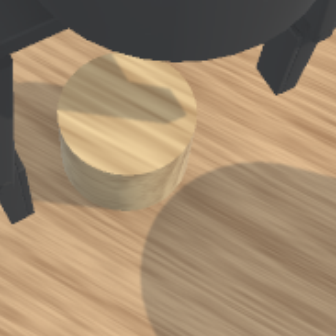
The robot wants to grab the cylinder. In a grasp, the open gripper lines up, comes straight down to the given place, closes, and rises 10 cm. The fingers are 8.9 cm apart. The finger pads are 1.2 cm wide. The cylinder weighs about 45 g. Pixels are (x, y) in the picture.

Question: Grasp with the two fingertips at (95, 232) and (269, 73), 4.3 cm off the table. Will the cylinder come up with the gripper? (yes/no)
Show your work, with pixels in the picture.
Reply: Way in: clear.
Between the pads: nothing. They close 0.8 cm short of it.
Answer: no
